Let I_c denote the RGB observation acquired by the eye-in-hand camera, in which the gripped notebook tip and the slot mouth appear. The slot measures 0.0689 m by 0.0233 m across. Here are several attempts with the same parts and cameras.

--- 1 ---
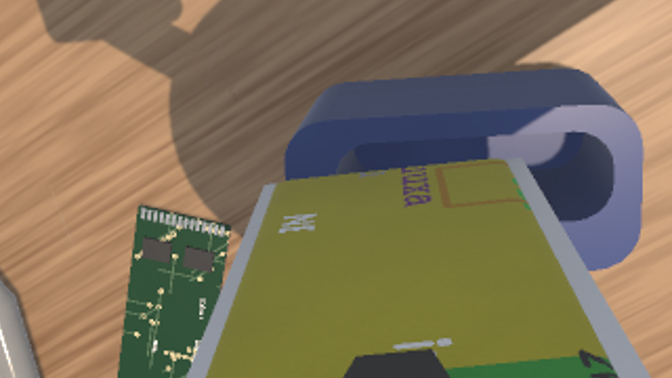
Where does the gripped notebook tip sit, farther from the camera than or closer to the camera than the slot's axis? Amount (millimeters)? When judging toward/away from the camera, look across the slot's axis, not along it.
farther, 4.4 mm

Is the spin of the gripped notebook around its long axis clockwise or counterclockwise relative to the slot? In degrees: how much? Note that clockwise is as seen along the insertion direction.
counterclockwise, 2°

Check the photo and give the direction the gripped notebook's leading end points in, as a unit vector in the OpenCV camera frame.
[0.00, -0.32, 0.95]

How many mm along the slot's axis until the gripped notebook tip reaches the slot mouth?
3.8 mm

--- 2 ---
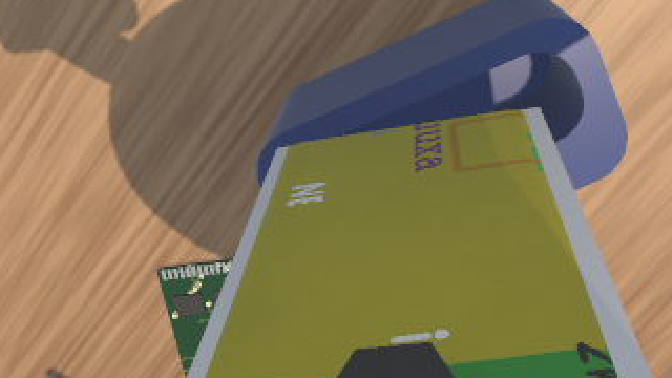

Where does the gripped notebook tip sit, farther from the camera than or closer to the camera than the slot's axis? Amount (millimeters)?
farther, 2.9 mm

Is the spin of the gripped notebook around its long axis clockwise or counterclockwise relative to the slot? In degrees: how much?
clockwise, 14°

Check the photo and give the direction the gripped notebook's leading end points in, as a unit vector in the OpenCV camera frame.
[0.04, -0.42, 0.90]

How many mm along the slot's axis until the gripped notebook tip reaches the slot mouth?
2.7 mm

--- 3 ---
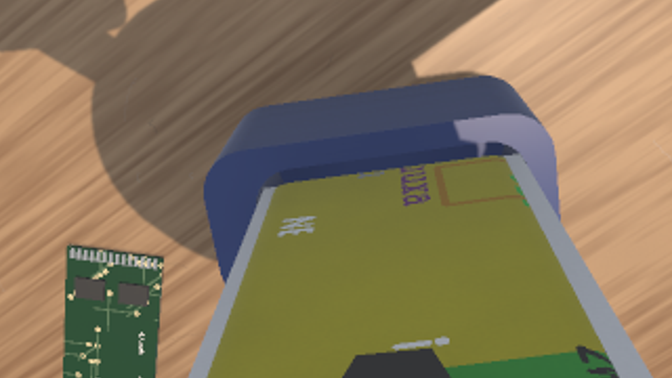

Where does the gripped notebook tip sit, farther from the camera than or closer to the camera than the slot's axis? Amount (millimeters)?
0.0 mm

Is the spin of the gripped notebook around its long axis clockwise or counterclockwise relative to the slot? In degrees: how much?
0°

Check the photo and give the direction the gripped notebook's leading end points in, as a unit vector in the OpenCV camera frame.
[0.00, -0.32, 0.95]

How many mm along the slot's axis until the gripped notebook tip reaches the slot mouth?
2.6 mm

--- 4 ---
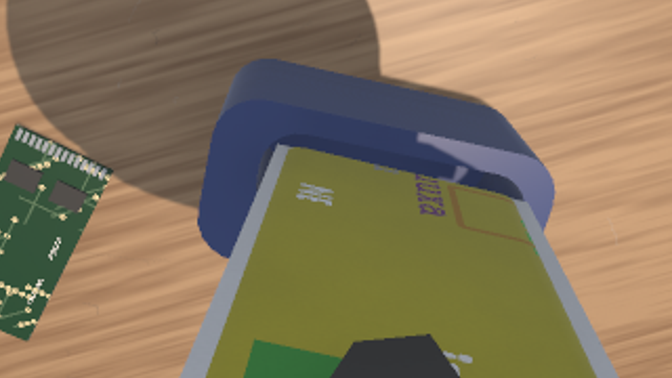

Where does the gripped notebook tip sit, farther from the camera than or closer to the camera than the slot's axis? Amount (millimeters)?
closer, 0.1 mm

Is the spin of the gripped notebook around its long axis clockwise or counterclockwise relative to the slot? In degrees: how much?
0°

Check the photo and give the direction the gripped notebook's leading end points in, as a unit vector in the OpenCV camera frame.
[0.00, -0.32, 0.95]

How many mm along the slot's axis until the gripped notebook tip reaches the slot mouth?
4.7 mm

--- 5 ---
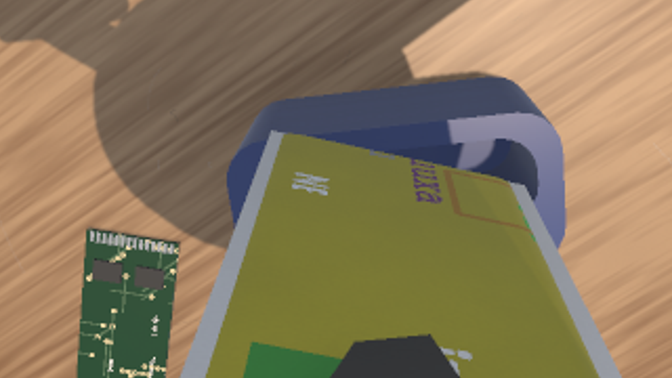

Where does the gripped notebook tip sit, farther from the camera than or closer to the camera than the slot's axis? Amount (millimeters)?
closer, 5.5 mm

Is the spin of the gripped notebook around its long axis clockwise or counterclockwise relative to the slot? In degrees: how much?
clockwise, 19°

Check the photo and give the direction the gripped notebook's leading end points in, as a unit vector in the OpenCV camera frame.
[-0.01, -0.36, 0.93]

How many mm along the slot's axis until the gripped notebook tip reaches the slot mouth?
12.9 mm

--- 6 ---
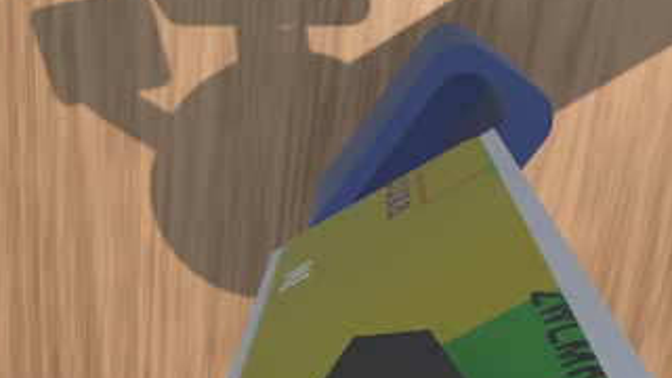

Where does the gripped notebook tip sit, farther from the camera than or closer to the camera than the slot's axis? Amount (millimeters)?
closer, 5.2 mm

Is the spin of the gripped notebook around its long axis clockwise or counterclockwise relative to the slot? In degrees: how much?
clockwise, 24°

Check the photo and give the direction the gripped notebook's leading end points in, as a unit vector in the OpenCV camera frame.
[0.01, -0.27, 0.96]

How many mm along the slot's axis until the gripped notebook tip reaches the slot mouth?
52.9 mm

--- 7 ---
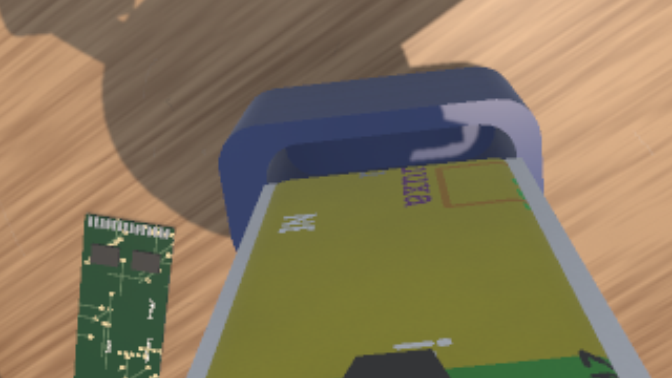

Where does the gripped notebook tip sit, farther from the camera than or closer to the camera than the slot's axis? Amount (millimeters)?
0.0 mm

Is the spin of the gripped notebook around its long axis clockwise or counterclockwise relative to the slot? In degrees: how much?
0°

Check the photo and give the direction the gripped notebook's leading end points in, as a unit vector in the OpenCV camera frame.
[0.00, -0.32, 0.95]

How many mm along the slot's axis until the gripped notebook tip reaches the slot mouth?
22.4 mm

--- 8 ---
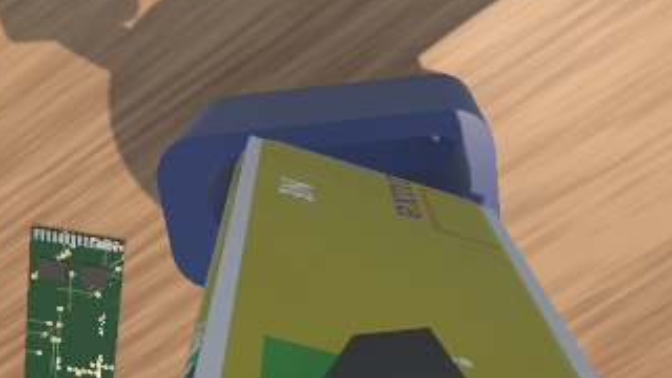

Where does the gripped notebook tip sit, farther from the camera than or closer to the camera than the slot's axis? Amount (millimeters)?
closer, 0.7 mm

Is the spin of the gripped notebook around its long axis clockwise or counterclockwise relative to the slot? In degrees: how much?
clockwise, 26°

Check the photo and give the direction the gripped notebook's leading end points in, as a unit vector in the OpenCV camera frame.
[-0.09, -0.32, 0.94]

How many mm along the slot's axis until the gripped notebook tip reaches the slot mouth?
11.3 mm
